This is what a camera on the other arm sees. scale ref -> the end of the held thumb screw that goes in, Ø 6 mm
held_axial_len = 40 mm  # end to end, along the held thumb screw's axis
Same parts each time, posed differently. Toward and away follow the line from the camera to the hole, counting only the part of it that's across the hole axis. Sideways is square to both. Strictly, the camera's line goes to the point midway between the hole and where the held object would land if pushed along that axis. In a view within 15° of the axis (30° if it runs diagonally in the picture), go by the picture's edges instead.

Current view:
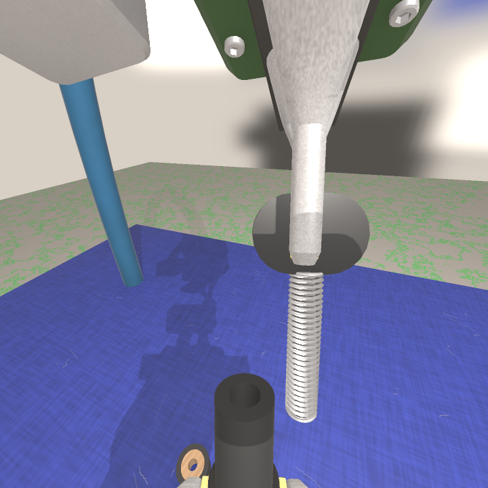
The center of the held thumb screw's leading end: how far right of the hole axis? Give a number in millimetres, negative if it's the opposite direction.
11.0
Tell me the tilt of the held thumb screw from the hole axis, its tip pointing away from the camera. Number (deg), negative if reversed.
0
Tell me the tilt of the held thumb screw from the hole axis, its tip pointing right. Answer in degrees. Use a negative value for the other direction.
0
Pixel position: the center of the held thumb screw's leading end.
(300, 409)
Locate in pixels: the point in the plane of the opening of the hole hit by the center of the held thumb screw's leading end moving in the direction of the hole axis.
(300, 410)
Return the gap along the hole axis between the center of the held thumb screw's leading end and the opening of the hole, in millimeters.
0.2 mm

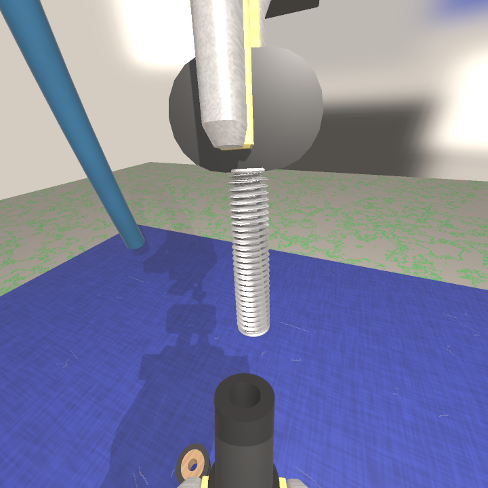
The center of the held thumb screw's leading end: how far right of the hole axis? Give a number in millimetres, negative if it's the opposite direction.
1.6
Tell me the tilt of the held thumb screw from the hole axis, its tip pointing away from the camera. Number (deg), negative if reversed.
12
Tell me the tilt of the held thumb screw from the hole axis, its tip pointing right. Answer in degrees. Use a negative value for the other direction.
3
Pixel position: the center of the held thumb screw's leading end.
(253, 325)
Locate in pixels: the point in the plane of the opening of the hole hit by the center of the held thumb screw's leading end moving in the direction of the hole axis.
(252, 409)
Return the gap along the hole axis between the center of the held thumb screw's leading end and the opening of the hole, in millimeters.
16.6 mm

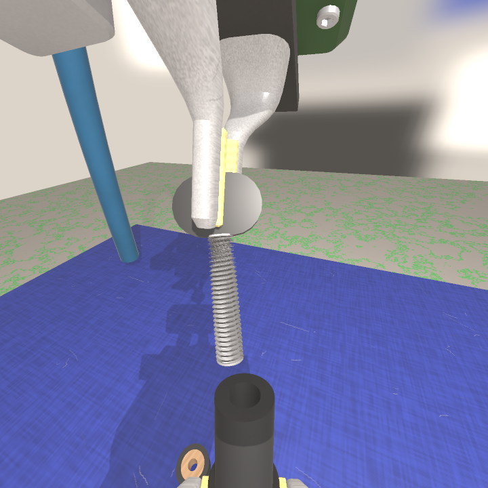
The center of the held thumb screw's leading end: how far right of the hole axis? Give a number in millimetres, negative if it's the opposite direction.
-3.1
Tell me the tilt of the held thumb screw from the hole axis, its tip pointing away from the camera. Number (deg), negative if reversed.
-8
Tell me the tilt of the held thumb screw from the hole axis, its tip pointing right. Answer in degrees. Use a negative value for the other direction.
5
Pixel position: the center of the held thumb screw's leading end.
(230, 359)
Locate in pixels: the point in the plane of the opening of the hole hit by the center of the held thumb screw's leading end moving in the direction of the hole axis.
(230, 384)
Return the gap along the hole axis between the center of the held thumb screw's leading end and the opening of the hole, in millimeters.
5.8 mm

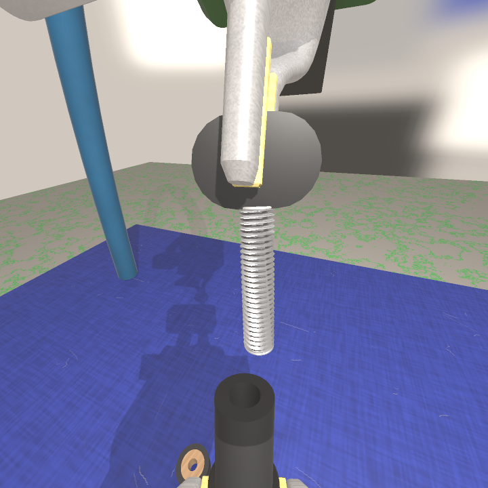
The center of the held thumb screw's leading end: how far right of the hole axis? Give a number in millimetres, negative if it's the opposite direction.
2.7
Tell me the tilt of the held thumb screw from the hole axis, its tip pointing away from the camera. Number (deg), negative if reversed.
9
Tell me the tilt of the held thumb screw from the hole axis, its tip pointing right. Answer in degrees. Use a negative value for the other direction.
2
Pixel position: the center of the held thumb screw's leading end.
(258, 344)
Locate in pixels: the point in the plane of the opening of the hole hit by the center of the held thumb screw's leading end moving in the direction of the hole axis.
(258, 398)
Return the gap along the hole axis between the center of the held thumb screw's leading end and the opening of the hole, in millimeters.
11.4 mm

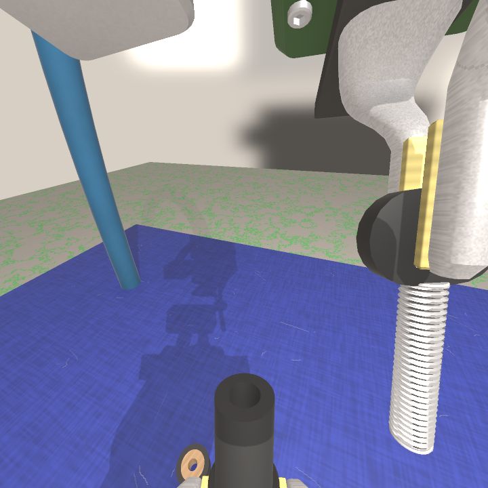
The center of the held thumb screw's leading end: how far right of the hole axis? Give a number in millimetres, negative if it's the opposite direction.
28.7
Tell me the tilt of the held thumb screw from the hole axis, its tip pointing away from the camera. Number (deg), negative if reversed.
2
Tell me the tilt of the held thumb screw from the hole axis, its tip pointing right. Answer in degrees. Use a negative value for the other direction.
2
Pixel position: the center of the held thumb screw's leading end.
(409, 436)
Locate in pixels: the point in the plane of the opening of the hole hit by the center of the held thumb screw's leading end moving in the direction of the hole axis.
(409, 437)
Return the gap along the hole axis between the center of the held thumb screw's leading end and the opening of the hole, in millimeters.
0.3 mm
